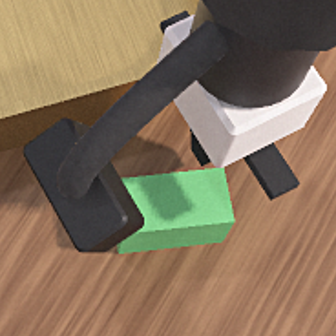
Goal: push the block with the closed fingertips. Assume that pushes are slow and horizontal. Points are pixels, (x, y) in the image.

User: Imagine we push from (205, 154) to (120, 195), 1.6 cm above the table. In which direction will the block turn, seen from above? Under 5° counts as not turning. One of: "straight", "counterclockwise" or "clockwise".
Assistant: counterclockwise
